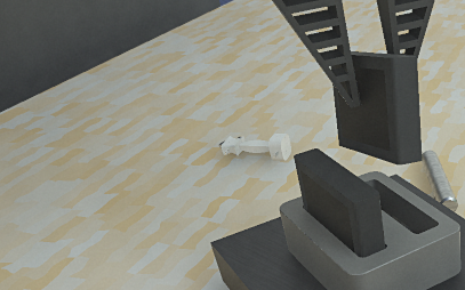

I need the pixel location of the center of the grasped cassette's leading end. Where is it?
(378, 152)

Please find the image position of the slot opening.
(394, 204)

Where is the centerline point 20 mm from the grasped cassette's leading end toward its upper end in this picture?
(374, 108)

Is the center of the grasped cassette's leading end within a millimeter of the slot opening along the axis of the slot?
no

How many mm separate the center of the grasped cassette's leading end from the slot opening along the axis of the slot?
28.8 mm

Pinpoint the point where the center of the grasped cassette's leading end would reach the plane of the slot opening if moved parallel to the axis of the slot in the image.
(383, 205)

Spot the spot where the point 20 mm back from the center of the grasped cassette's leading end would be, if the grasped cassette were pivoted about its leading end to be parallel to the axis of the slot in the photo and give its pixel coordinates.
(373, 111)

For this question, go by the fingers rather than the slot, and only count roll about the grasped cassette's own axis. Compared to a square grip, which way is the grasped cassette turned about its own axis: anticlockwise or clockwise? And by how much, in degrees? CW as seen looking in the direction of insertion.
15° anticlockwise

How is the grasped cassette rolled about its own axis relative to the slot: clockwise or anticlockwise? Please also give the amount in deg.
1° clockwise

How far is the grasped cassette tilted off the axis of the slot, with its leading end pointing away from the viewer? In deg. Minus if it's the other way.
-14

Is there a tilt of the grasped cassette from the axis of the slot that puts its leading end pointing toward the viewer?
yes

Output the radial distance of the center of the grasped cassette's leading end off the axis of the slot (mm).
5.0
